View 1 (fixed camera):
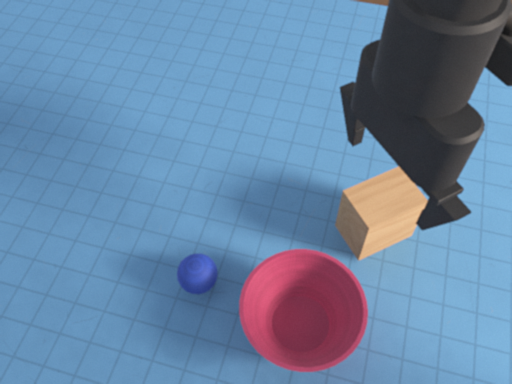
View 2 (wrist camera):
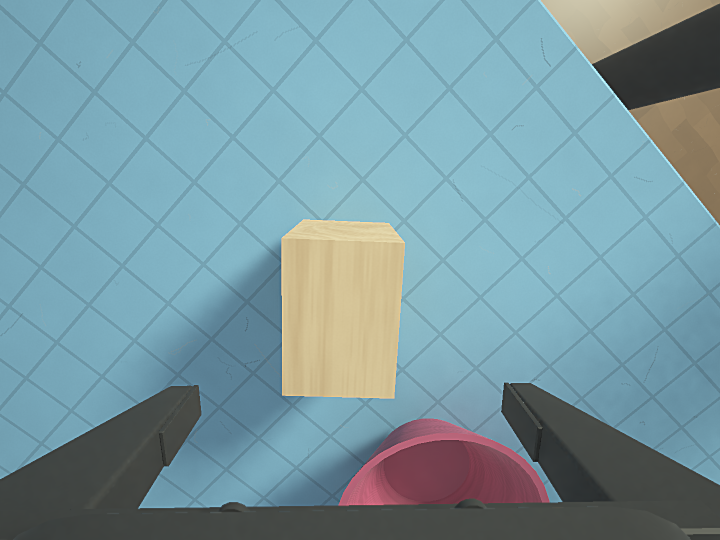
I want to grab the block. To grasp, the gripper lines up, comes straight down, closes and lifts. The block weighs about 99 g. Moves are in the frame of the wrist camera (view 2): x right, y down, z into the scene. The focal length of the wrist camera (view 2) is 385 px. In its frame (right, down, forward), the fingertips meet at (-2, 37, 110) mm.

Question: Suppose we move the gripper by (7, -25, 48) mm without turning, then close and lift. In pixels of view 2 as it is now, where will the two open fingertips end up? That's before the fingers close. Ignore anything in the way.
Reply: (265, 299) and (475, 298)

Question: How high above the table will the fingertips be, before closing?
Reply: 46 mm

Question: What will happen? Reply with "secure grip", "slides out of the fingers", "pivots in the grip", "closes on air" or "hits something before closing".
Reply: secure grip

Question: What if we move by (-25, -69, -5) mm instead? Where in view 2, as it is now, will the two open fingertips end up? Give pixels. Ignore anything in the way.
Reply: (101, 151) and (418, 152)

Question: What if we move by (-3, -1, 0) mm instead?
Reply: (190, 396) and (492, 393)
